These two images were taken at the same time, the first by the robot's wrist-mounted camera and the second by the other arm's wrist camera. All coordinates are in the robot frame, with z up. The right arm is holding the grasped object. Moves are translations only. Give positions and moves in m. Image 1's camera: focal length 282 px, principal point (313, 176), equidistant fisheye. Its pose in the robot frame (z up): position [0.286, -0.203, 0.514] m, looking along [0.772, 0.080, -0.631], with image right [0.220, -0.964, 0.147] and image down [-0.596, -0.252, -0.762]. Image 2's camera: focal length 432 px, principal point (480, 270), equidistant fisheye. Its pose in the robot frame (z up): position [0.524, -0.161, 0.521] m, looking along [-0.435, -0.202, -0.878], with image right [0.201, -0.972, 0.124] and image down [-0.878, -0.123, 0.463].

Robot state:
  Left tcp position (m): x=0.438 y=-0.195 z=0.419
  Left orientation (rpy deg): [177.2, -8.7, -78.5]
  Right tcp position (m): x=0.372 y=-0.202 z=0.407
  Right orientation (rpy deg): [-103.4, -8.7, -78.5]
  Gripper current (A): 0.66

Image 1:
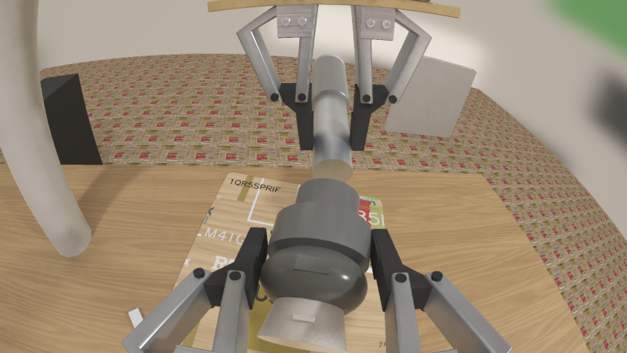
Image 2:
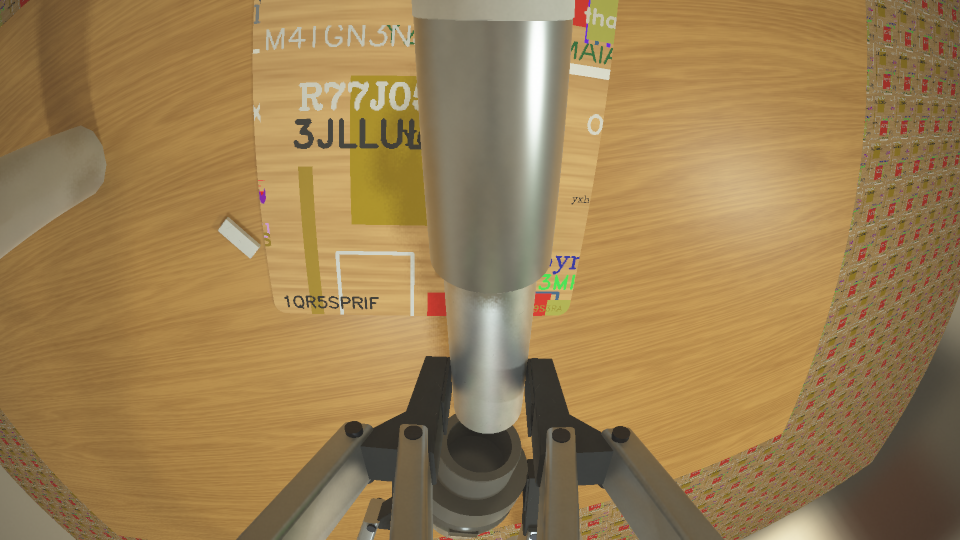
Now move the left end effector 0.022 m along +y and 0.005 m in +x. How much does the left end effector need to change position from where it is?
x=0.005 y=0.022 z=0.000
